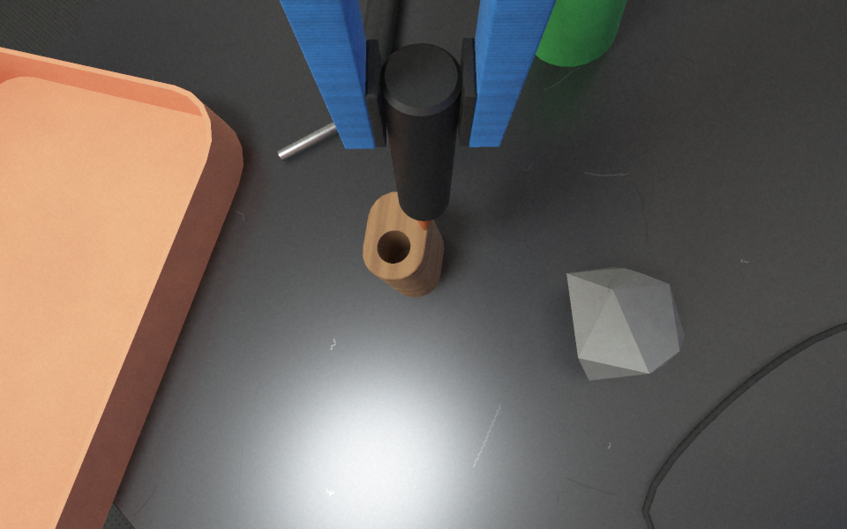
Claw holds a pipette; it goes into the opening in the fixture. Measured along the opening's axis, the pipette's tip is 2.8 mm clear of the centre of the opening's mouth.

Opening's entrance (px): (393, 246)
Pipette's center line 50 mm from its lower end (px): (423, 164)
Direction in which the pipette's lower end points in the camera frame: [0.01, 0.25, 0.97]
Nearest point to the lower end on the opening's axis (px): (391, 244)
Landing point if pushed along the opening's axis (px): (426, 229)
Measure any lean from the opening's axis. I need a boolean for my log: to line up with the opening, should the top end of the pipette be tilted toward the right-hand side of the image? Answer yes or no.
no
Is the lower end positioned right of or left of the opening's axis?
Right
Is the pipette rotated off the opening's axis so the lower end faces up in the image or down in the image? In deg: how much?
Down, 1 degree
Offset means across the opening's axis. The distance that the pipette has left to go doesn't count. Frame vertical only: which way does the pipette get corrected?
Toward the bottom
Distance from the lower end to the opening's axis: 12.8 mm
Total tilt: 9 degrees
